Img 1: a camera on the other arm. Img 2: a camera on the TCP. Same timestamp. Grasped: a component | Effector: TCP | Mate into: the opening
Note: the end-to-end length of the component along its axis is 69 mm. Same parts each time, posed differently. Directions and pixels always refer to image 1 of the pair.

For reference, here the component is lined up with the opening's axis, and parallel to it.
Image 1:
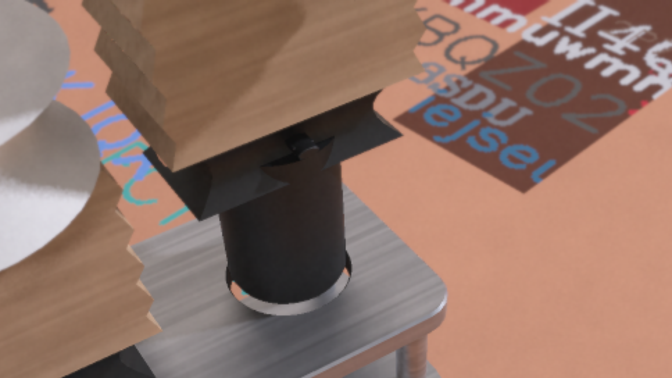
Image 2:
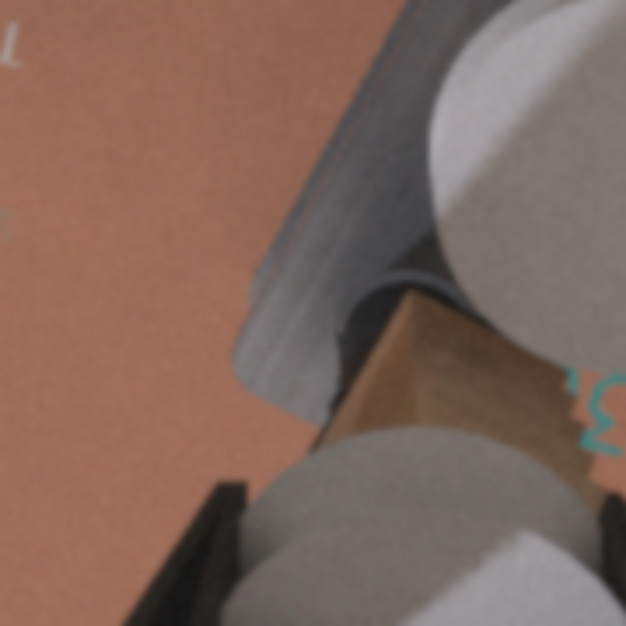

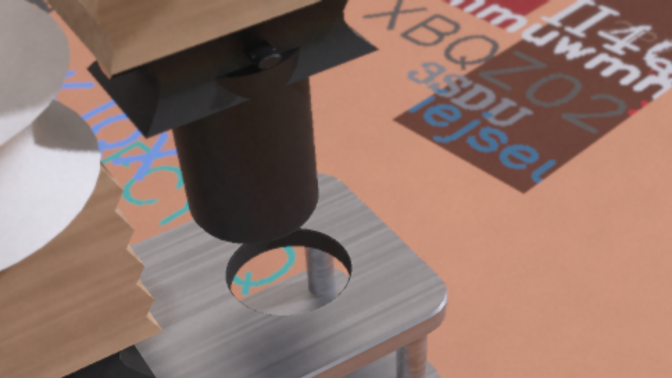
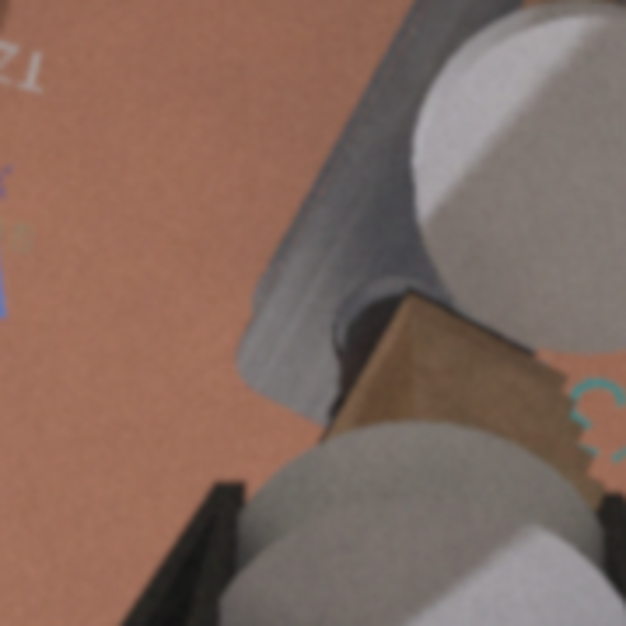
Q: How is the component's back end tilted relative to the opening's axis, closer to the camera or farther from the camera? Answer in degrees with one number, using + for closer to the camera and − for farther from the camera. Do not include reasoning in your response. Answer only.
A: 0.0
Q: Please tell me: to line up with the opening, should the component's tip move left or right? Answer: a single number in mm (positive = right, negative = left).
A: 3.6
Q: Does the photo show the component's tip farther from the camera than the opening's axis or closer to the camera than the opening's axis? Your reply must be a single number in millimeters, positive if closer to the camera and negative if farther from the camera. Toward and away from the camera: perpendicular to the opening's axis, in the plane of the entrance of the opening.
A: 2.8
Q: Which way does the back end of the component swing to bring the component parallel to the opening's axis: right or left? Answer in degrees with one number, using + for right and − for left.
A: 0.0
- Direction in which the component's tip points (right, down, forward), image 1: [0.04, 0.63, 0.78]

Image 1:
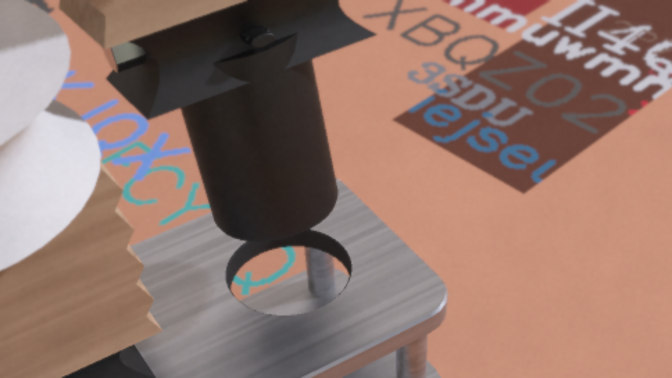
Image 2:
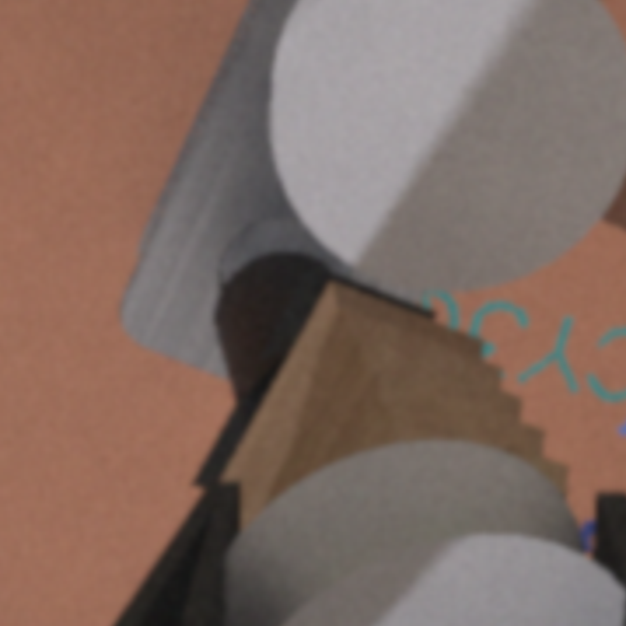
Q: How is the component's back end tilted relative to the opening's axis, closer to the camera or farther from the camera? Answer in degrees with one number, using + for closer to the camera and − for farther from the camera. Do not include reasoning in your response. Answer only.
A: -10.6
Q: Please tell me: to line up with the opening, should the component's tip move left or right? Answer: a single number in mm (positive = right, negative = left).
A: 0.6
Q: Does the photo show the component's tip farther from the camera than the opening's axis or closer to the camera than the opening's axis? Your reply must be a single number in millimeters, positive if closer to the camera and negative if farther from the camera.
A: 1.7
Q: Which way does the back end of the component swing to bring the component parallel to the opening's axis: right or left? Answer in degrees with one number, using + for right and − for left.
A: 6.0
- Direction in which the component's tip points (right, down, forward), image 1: [0.16, 0.74, 0.65]

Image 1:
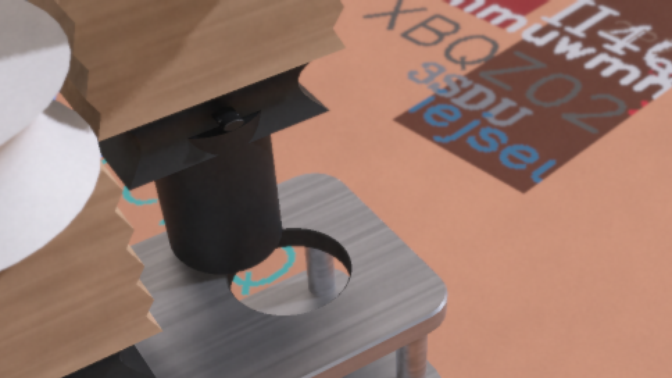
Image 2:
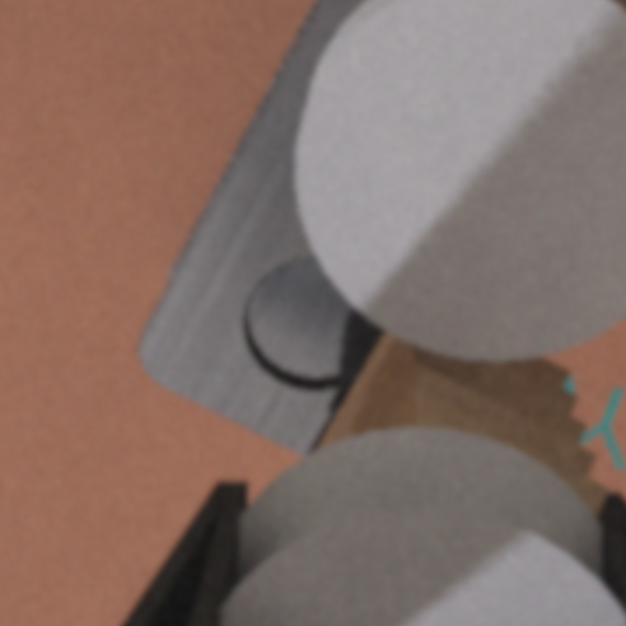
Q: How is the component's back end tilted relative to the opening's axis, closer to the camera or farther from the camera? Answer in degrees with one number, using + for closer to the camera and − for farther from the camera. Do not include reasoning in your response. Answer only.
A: 0.0
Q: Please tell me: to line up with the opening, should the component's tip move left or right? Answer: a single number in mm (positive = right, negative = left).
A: 8.7
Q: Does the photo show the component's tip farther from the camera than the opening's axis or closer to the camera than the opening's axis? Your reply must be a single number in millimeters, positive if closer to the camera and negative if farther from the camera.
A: -9.2
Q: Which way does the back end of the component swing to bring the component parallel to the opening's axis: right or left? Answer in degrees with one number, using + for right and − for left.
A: 0.0
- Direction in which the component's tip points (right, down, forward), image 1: [0.04, 0.63, 0.78]
